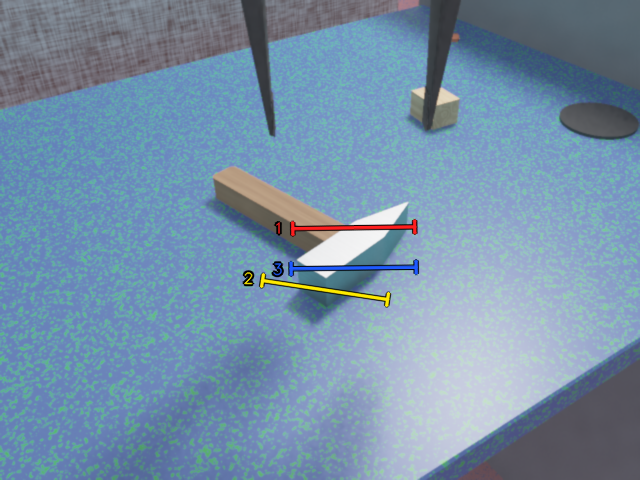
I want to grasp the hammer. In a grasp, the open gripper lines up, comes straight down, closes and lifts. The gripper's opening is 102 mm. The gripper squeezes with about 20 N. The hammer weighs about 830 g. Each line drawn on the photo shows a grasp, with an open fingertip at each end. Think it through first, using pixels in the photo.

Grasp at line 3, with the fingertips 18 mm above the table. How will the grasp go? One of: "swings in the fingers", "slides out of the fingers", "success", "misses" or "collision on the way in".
Open fingertips: (291, 268) and (416, 267)
Way in: clear.
The fingers overlap it by 14 mm from their tips.
Width at the pads: 48 mm
Once gripped, the pads press on it about 10° from head-on.
Weight: about 830 g
Center of mass: (346, 250), 29 mm horizontally from the middle of where it's gripped
That's more twist than the pads can resist.
Answer: swings in the fingers
